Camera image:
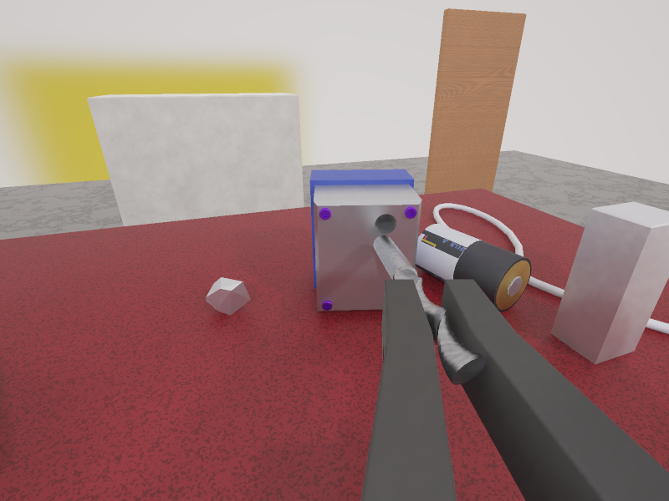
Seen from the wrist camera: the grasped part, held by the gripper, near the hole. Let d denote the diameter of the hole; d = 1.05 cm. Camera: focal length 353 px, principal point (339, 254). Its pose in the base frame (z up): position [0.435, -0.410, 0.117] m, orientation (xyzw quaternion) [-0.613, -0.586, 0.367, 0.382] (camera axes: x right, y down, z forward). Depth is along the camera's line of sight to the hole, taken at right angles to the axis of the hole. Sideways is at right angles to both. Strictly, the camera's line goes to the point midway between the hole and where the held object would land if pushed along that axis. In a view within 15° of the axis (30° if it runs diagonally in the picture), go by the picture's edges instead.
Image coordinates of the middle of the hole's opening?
(385, 224)
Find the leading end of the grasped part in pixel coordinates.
(382, 243)
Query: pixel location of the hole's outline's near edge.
(382, 214)
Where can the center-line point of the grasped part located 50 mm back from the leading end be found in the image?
(410, 285)
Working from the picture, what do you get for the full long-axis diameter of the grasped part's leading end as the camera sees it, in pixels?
15 px
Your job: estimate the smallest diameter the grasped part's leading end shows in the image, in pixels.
14 px
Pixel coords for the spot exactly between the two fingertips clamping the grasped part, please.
(426, 303)
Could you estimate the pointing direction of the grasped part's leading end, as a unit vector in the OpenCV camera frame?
[-0.08, -0.31, 0.95]
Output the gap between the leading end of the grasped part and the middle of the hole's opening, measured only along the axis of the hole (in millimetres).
8 mm
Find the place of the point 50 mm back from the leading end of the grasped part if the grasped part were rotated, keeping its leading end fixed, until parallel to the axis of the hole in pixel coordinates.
(403, 302)
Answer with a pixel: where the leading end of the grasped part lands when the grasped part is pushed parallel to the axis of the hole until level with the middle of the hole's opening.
(380, 237)
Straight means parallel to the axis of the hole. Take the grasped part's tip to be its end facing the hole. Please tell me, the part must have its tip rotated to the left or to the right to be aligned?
To the right.
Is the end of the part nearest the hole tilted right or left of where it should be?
left
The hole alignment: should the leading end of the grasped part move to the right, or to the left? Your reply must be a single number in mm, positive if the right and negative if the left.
+5
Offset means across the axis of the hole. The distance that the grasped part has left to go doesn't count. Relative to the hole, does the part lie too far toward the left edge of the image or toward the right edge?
It lies too far toward the left edge.
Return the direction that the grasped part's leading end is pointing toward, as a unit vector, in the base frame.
[-0.99, -0.03, -0.13]
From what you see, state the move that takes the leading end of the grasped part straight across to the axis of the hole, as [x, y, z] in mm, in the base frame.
[0.0, 2.3, 7.1]
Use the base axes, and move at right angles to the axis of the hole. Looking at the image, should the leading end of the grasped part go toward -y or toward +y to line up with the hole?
+y
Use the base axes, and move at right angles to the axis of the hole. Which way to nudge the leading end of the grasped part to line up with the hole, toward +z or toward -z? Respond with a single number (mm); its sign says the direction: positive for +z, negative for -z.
+7
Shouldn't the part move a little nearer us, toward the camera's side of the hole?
Yes
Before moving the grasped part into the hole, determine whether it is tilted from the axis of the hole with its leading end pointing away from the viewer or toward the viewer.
away
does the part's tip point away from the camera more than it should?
yes
